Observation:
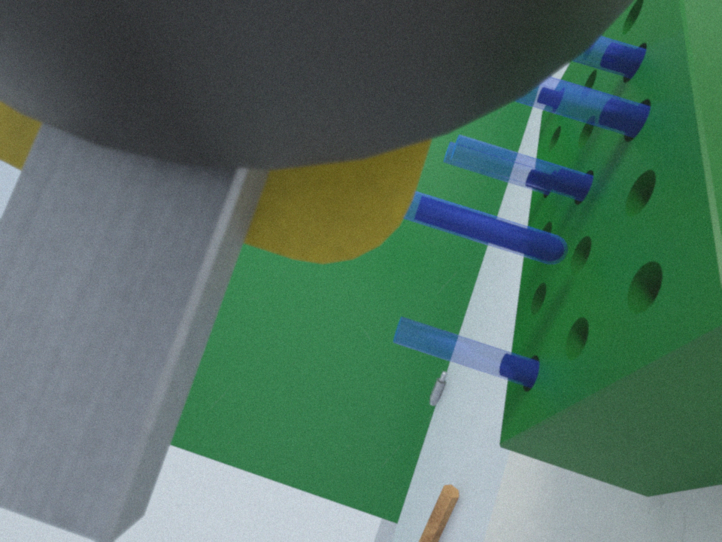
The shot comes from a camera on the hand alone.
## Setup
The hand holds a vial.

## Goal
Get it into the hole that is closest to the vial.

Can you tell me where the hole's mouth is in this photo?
(580, 255)

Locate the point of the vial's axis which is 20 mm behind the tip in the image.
(495, 232)

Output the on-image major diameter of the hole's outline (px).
41

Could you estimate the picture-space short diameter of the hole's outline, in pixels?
15

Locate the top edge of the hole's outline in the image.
(588, 235)

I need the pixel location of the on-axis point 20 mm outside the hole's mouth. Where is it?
(512, 233)

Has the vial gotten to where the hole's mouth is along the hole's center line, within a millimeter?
No

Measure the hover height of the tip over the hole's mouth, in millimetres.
5.0

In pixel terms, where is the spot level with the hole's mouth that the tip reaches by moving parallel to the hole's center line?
(583, 259)

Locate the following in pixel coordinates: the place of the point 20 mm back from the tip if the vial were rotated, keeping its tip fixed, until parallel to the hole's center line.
(495, 231)

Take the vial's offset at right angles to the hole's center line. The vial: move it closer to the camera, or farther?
Farther

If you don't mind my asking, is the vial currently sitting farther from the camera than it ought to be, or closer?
closer

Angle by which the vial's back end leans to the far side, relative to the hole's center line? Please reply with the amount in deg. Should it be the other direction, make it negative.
0
